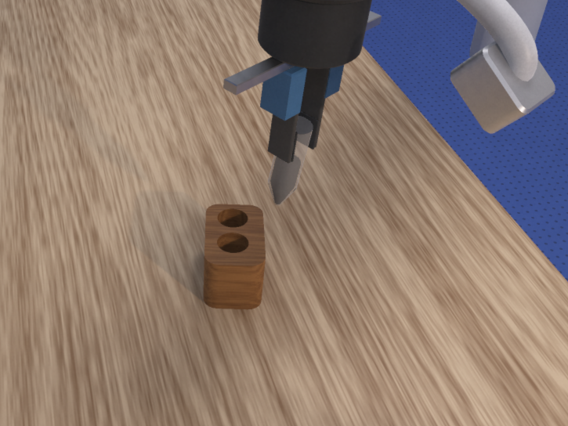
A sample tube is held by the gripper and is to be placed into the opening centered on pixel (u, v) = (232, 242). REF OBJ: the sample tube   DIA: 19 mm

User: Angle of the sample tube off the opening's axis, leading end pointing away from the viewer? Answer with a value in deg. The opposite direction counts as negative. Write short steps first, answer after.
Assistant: If it were straight, the sample tube would be seen about 54° from end-on
It's seen about 50° from end-on
Its tail end leans 54 - 50 = 4° toward the viewer, so its leading end points away from the viewer
Final answer: 4
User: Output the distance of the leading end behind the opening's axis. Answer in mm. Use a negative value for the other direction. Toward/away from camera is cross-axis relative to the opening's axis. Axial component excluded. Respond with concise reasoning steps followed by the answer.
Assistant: Leading end at (277, 203), opening at (232, 242)
Gap along the axis ≈ 29.4 mm
Pushed straight in, it lands at (273, 237)
Its miss has a component of 8.2 px away from the viewer
Scale that way ≈ 0.92 px/mm
Offset = 8.2 / 0.92 = 8.9 mm
Final answer: 8.9
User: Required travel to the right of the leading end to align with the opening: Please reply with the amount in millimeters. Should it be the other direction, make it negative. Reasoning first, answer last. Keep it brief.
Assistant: Leading end at (277, 203), opening at (232, 242)
Gap along the axis ≈ 29.4 mm
Pushed straight in, it lands at (273, 237)
Its miss has a component of 40.5 px to the right
Scale that way ≈ 1.47 px/mm
Offset = 40.5 / 1.47 = 27.6 mm
Final answer: -27.6
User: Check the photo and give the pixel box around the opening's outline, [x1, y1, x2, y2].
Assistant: [217, 232, 248, 252]
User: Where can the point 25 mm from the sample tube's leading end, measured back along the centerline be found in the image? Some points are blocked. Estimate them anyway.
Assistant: (284, 174)
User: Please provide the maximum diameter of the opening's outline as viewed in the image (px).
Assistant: 32
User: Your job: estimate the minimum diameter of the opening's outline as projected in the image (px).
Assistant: 20
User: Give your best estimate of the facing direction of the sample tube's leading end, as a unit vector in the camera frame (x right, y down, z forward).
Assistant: [-0.11, 0.69, 0.71]
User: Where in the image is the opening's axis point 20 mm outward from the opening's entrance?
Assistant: (234, 219)
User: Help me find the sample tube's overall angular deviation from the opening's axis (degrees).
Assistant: 8
